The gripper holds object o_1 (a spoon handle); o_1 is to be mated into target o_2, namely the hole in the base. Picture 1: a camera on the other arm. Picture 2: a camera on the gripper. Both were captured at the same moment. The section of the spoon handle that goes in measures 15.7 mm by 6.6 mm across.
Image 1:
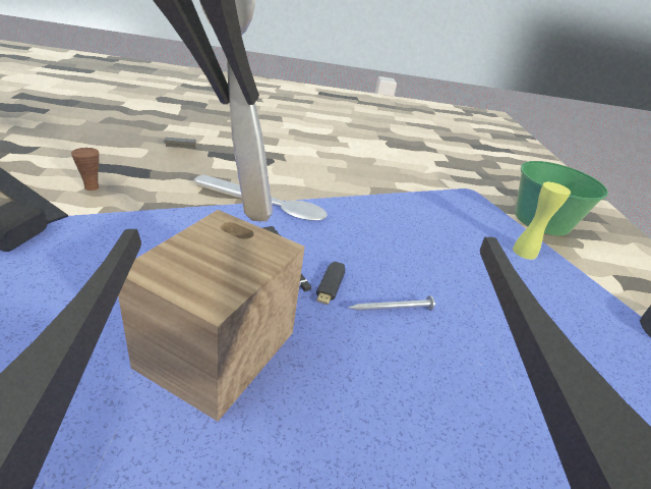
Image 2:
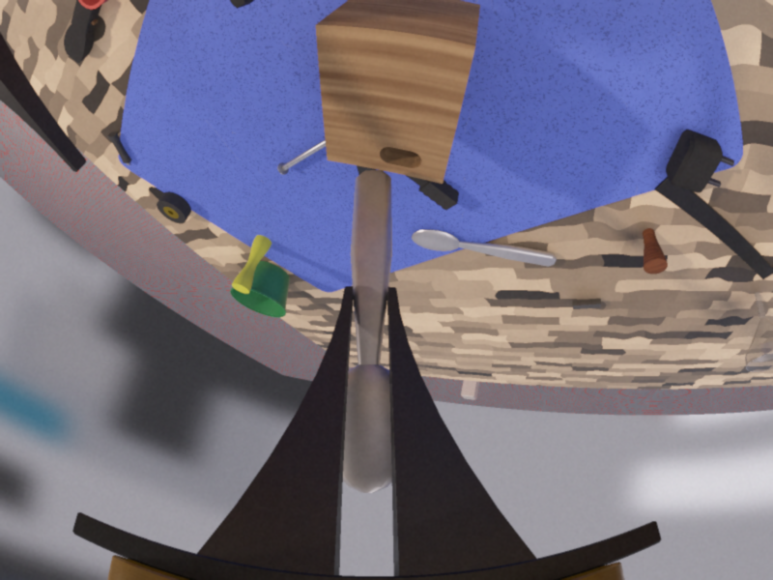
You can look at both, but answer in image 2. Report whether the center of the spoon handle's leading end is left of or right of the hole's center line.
Left
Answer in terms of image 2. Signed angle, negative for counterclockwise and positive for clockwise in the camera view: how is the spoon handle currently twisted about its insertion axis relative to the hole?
-7°
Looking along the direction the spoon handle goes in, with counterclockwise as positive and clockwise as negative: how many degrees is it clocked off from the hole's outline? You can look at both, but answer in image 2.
7°
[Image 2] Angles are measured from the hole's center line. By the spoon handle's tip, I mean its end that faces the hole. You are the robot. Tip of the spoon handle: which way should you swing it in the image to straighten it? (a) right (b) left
a
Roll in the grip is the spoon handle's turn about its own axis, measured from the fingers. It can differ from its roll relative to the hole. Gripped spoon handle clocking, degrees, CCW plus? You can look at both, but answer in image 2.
+7°
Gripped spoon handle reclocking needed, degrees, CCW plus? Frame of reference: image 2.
-7°
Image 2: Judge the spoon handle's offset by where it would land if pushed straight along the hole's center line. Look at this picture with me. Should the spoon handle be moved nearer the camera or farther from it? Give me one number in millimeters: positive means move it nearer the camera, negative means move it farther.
+7.0 mm
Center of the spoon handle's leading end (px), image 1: (259, 219)
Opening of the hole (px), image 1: (237, 230)
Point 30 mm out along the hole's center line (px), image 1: (238, 178)
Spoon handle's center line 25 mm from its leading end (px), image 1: (252, 172)
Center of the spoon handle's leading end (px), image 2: (373, 173)
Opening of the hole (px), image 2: (400, 157)
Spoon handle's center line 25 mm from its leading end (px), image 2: (372, 217)
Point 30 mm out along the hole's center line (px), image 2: (383, 206)
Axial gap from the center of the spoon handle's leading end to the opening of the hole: 8.2 mm
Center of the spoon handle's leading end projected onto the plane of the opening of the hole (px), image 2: (378, 161)
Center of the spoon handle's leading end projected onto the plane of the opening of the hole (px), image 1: (258, 233)
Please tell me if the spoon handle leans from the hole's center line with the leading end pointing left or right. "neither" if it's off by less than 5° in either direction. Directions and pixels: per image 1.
Right
